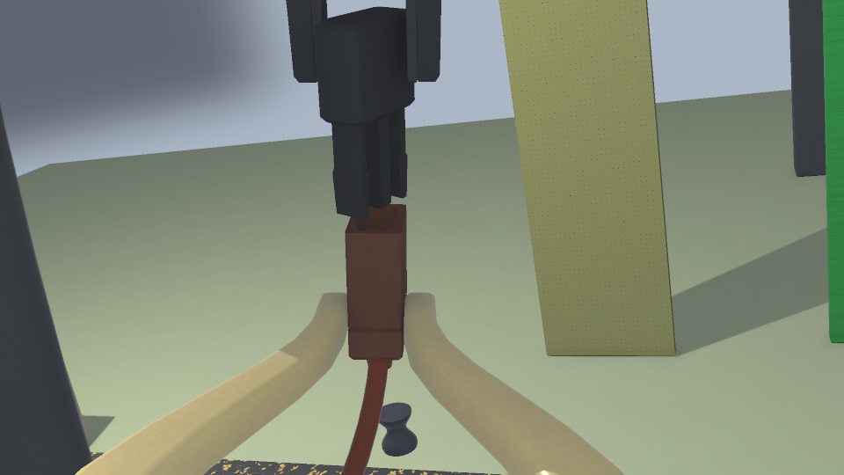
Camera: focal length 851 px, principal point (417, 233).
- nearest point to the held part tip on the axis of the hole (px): (376, 201)
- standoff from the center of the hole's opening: 3.6 mm
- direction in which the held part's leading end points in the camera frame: [0.02, 0.92, 0.40]
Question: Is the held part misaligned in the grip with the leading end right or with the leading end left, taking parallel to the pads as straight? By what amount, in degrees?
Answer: 0 deg
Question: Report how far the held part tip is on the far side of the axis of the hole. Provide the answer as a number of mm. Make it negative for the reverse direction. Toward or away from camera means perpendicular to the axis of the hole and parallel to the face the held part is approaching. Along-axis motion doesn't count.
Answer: -2.3
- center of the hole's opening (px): (377, 217)
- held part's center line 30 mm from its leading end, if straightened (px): (369, 52)
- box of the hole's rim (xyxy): [354, 206, 397, 230]
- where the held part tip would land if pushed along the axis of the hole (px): (372, 221)
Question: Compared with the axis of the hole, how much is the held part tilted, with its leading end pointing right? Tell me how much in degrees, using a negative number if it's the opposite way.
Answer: +1
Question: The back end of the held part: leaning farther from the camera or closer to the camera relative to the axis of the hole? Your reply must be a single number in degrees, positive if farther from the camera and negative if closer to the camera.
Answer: -6
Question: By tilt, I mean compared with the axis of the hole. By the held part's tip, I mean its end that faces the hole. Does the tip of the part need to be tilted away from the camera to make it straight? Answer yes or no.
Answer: no
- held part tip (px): (372, 204)
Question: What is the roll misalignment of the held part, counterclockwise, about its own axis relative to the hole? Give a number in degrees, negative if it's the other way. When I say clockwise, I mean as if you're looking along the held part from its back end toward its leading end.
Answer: -31
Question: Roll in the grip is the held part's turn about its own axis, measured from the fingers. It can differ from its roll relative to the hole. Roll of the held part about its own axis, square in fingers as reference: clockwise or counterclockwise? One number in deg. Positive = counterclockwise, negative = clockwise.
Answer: -31
